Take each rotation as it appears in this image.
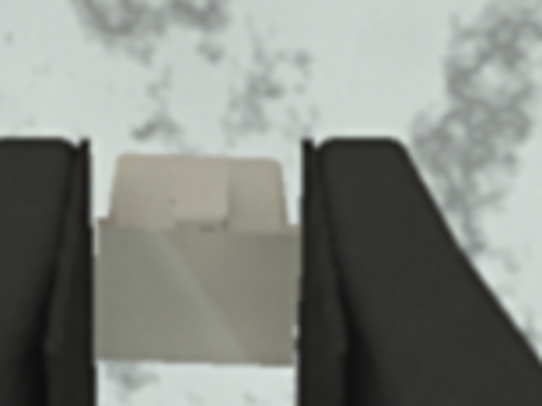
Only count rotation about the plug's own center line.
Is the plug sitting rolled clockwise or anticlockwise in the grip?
Clockwise

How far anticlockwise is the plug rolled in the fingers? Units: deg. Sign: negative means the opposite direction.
-2.3
